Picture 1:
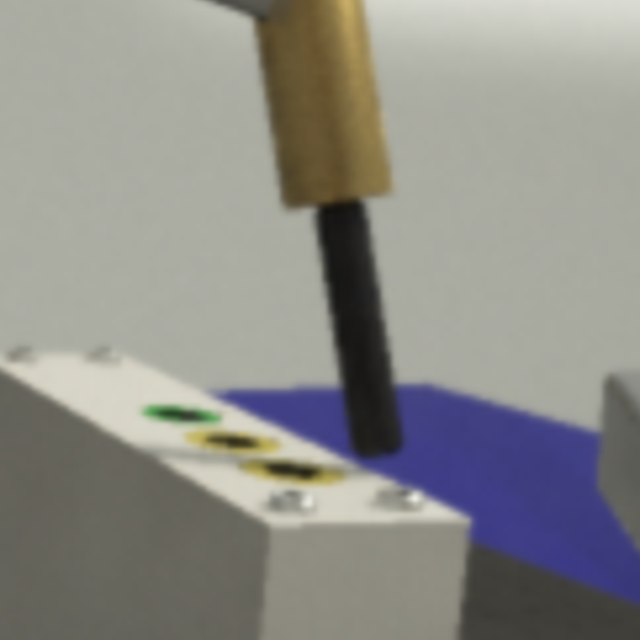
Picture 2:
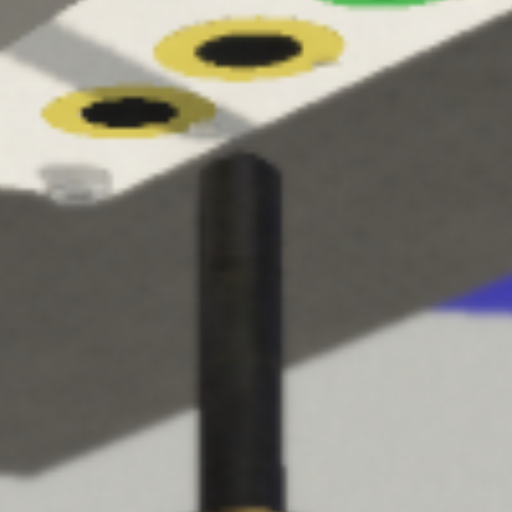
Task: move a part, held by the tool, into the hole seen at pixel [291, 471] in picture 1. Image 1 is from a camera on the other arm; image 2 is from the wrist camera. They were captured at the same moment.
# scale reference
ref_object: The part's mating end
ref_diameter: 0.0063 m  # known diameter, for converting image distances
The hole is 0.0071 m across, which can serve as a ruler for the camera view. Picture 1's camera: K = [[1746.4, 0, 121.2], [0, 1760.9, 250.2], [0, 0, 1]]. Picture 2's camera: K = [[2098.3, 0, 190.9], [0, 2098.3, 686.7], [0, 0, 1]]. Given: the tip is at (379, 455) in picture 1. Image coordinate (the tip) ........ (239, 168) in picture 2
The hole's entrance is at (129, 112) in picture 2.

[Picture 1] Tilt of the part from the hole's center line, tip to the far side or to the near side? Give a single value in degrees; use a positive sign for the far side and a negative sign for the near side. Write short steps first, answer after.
If it were straight, the part would be seen about 78° from end-on
It's seen about 83° from end-on
Its back end leans 83 - 78 = 5° to the far side, so its tip points to the near side
Answer: -5
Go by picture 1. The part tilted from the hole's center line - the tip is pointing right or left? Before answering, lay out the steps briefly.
Tip at (379, 455)
50 mm back along its center line: (311, 34)
If it were straight, that would be at (423, 25)
The difference has a component of 110.7 px left
At about 8.65 px/mm, that's 110.7 / 8.65 = 12.8 mm
Its back end leans asin(12.8 / 50) = 15° that way, so its tip points right
Answer: Right
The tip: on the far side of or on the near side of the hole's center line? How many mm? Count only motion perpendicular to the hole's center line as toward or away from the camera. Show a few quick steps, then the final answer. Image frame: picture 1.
Picture 1: tip at (379, 455), hole at (291, 471)
Picture 2: tip at (239, 168), hole at (129, 112)
Let g be the gap along the axis, d the offset away from picture 1's camera, and s the offset to the right in picture 1
s ≈ 9.9 mm
In picture 1 it looks 3.0 mm out along the axis: 0.98 g + 0.22 d - 0.01 s = 3.0
In picture 2 it looks 8.0 mm across the axis (right is positive): 0.89 d + 0.45 s = 8.0
Solving: g = 2.3 mm, d = 4.0 mm
Answer: Far side, 4.0 mm
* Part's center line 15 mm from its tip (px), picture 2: (240, 351)
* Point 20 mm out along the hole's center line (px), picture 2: (138, 392)
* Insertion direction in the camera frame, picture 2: [-0.03, -1.00, 0.03]
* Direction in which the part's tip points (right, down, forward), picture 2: [0.00, -0.96, 0.30]
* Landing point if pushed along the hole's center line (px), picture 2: (238, 138)
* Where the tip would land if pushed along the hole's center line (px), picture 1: (377, 474)
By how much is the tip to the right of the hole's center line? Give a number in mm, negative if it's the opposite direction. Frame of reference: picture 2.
7.8
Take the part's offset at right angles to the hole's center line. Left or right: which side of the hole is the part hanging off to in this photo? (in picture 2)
right
